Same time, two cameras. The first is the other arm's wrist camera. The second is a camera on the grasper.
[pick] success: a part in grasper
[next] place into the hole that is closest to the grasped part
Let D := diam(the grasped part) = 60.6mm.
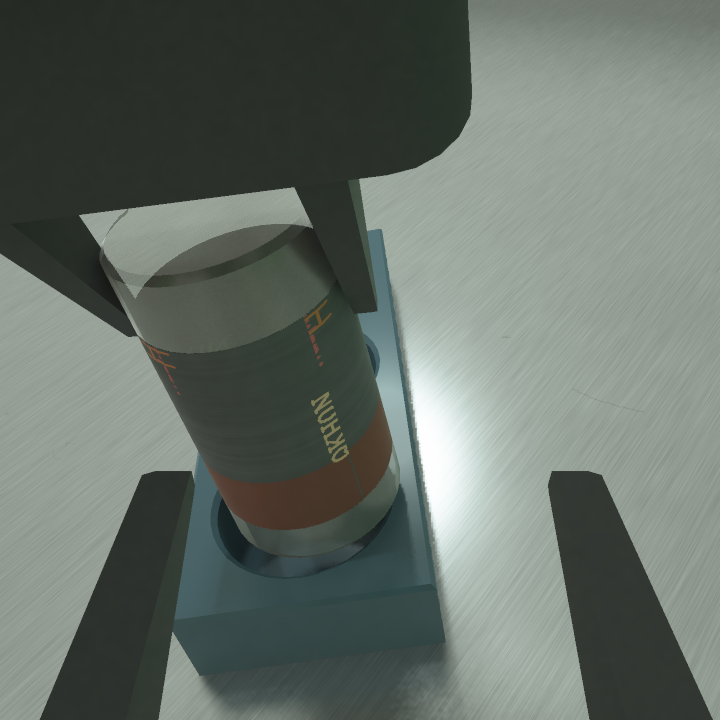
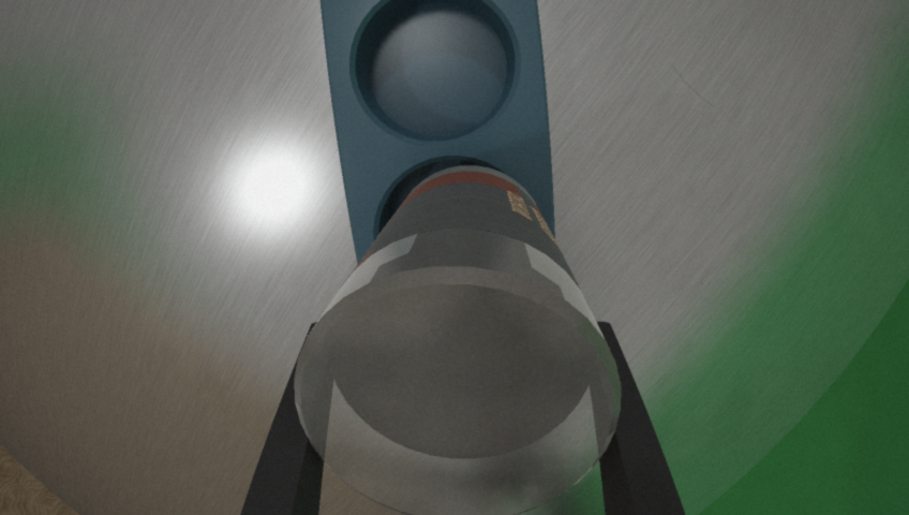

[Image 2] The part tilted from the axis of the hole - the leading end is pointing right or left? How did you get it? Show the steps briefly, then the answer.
Leading end at (469, 239)
50 mm back along its center line: (465, 289)
If it were straight, that would be at (474, 289)
The difference has a component of 9.1 px left
At about 3.35 px/mm, that's 9.1 / 3.35 = 2.7 mm
Its back end leans asin(2.7 / 50) = 3° that way, so its leading end points right
Answer: Right

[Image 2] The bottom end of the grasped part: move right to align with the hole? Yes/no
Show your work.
Leading end at (469, 239), hole at (453, 236)
Gap along the axis ≈ 4.3 mm
Pushed straight in, it lands at (469, 236)
Its miss has a component of 15.5 px right
Scale that way ≈ 2.42 px/mm
Offset = 15.5 / 2.42 = 6.4 mm
Answer: No
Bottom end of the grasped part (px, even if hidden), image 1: (316, 487)
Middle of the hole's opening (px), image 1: (301, 497)
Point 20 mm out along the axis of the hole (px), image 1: (289, 459)
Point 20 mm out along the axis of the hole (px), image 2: (453, 252)
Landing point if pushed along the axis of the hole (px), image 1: (319, 495)

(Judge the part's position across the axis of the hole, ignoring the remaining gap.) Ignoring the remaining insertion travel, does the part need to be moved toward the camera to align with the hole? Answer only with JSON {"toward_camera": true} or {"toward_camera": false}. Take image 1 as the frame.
{"toward_camera": false}

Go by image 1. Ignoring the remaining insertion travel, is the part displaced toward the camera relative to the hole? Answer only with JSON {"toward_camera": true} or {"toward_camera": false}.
{"toward_camera": true}
